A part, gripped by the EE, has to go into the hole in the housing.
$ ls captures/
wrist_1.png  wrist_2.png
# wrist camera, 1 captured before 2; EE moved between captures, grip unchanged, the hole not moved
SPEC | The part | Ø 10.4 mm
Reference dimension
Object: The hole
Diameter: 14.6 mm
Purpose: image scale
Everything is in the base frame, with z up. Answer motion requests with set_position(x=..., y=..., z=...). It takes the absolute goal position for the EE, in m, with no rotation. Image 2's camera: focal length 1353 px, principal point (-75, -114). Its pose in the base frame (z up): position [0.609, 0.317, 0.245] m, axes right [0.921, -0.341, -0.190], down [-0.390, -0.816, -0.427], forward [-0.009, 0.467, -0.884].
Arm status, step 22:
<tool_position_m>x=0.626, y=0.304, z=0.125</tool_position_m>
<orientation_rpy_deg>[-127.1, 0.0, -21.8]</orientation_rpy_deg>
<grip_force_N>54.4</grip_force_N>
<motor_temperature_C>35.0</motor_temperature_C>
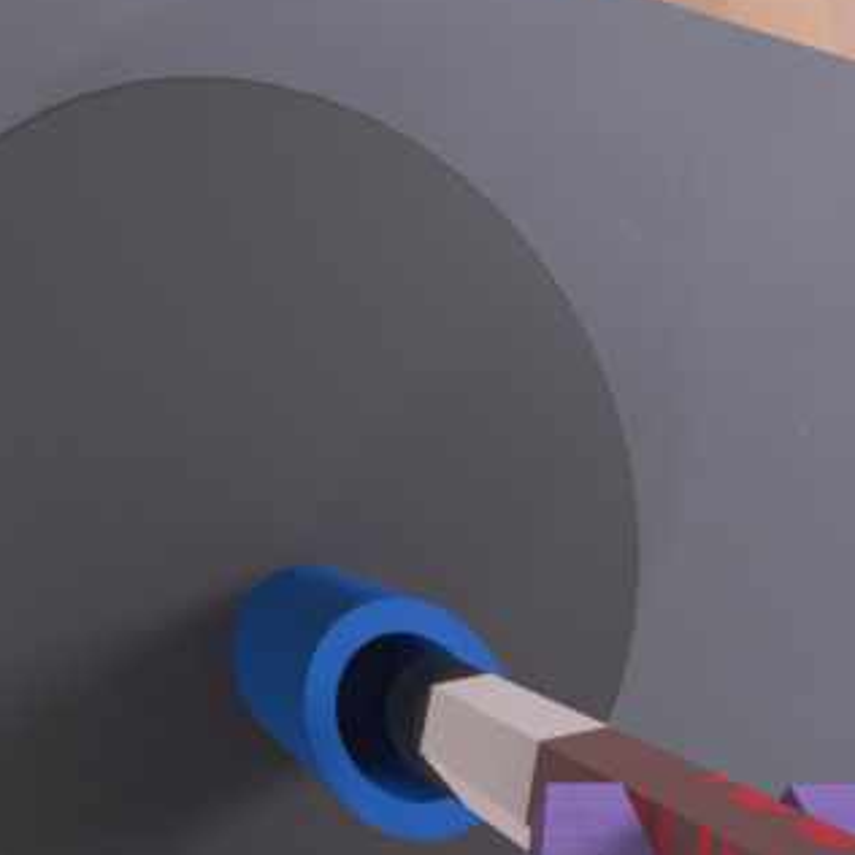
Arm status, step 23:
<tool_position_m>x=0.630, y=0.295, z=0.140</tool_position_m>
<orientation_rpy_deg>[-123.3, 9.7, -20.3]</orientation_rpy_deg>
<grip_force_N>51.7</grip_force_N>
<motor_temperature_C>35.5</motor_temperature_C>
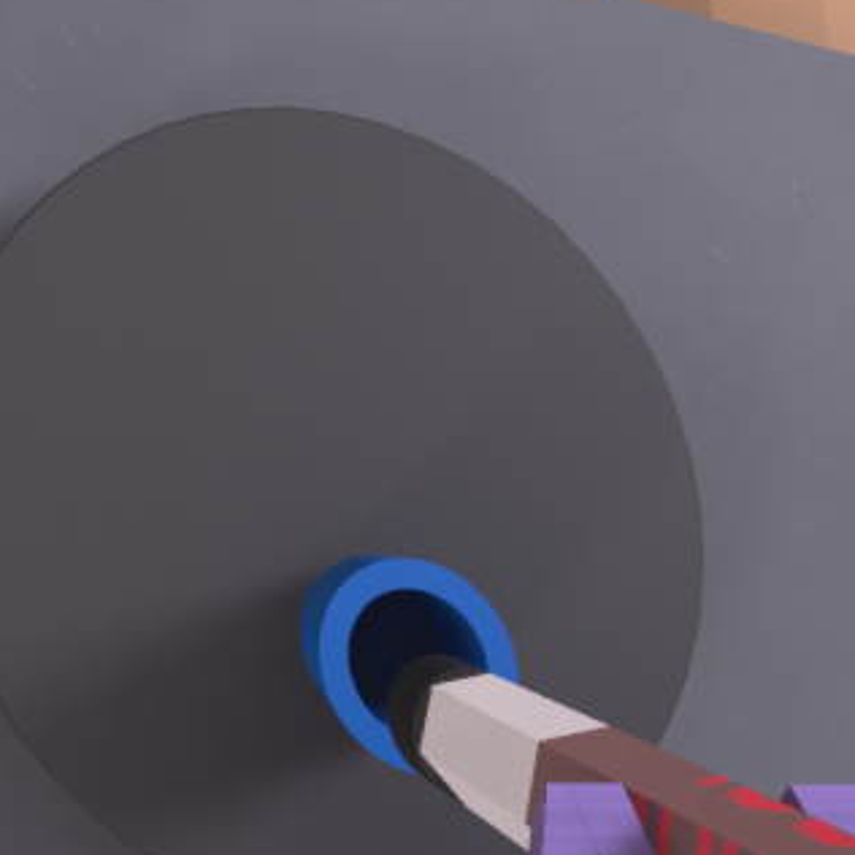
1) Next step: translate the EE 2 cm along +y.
set_position(x=0.630, y=0.315, z=0.140)

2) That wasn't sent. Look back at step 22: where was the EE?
x=0.626, y=0.304, z=0.125
